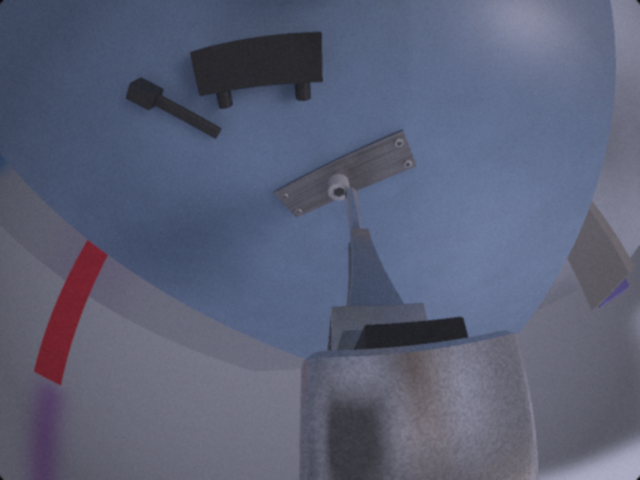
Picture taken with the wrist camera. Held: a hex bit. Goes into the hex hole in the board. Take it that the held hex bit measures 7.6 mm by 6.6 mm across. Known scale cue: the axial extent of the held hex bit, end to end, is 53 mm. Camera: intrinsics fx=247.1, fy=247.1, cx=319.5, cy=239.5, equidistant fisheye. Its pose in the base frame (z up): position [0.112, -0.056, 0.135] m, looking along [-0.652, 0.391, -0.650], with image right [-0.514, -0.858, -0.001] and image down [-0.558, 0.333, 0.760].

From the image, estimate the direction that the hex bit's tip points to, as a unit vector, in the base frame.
[0.03, 0.01, -1.00]
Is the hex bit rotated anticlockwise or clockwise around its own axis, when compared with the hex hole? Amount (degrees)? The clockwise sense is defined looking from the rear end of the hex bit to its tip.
clockwise, 13°
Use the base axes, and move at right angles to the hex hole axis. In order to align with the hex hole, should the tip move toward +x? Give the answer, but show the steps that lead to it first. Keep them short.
Move to the right ≈ -7.0 mm, along [-0.37, -0.93, 0.00]
Move further from the camera ≈ 1.1 mm, along [-0.93, 0.37, 0.00]
x: -7.0 × -0.37 + 1.1 × -0.93 = 1.6 mm
=> yes
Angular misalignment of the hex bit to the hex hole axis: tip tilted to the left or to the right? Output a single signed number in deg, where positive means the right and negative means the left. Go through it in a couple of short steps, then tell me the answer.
Tip at (350, 191)
20 mm back along its center line: (354, 214)
If it were straight, that would be at (353, 214)
The difference has a component of 0.8 px to the right
At about 1.8 px/mm, that's 0.8 / 1.8 = 0.4 mm
Its rear end leans asin(0.4 / 20) = 1° that way, so its tip points to the left
=> -1
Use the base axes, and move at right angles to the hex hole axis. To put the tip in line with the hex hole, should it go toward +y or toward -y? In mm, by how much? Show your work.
Move to the right ≈ -7.0 mm, along [-0.37, -0.93, 0.00]
Move further from the camera ≈ 1.1 mm, along [-0.93, 0.37, 0.00]
y: -7.0 × -0.93 + 1.1 × 0.37 = 6.9 mm
=> +y, 6.9 mm
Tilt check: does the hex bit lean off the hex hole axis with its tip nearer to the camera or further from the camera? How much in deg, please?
nearer, 2°
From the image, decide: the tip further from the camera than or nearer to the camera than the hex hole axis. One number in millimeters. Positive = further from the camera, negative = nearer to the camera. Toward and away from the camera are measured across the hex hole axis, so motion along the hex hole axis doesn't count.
-1.1
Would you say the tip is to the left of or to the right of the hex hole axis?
right
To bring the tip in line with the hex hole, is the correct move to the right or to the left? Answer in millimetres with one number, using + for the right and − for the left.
-7.0
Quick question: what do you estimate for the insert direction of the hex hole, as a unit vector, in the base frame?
[0.00, 0.00, -1.00]
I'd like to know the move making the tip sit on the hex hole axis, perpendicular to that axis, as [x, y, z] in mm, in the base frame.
[1.6, 6.9, 0.0]
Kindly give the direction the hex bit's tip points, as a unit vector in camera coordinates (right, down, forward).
[-0.03, -0.78, 0.63]
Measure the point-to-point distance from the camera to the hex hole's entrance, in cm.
15.5 cm
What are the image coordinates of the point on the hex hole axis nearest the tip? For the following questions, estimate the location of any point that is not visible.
(339, 194)
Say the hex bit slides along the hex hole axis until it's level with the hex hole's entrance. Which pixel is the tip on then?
(350, 189)
